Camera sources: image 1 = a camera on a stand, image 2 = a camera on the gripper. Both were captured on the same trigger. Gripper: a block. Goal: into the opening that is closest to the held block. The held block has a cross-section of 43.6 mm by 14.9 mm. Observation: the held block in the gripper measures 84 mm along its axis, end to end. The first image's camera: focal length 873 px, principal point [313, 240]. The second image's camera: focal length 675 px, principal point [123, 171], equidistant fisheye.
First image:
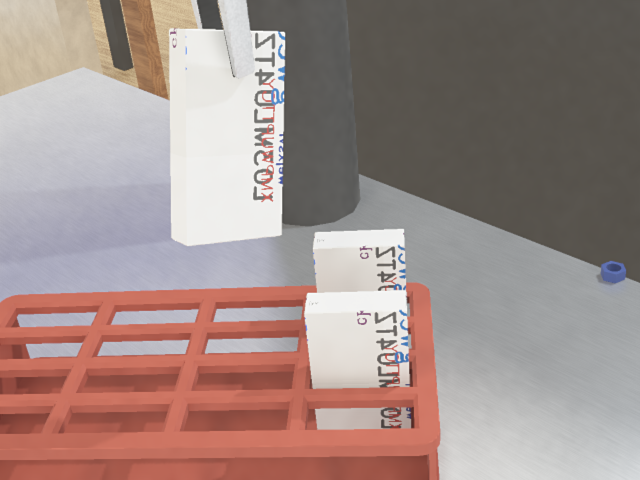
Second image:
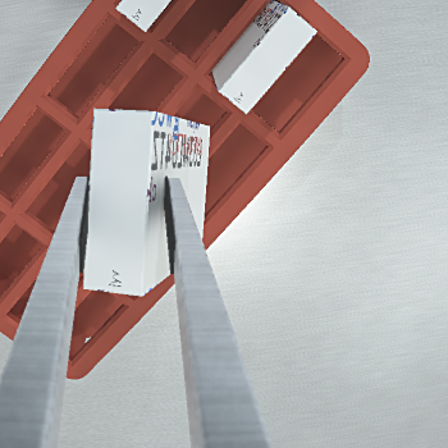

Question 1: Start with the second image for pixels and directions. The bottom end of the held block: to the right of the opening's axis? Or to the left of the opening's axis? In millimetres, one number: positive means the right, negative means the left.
+2.1
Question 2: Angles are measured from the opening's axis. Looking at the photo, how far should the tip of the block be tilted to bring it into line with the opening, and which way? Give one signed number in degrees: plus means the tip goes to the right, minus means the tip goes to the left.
-12°
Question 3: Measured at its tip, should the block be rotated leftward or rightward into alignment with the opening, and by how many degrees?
Leftward, 12°
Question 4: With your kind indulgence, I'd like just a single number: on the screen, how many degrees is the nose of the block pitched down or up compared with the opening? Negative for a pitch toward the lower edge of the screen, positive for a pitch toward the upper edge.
-16°
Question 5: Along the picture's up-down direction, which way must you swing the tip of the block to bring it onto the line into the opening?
Upward
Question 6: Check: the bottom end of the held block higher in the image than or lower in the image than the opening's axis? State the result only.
higher
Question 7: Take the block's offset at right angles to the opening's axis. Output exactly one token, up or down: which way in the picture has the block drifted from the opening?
up
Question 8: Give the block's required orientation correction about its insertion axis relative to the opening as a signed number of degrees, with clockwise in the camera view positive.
37°
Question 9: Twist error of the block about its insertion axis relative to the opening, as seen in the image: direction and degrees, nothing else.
counterclockwise 37°
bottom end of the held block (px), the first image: [227, 237]
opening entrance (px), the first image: [243, 374]
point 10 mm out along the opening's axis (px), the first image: [240, 357]
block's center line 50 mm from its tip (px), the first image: [227, 116]
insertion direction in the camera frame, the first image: [0.09, 0.85, 0.52]
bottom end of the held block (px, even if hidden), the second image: [185, 186]
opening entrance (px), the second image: [179, 138]
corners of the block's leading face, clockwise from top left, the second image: [170, 125], [209, 127], [200, 247], [162, 244]
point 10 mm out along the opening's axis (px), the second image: [179, 144]
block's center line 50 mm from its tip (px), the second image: [152, 194]
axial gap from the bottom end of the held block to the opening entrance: 74.5 mm
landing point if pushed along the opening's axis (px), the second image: [184, 134]
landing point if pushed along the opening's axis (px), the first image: [249, 374]
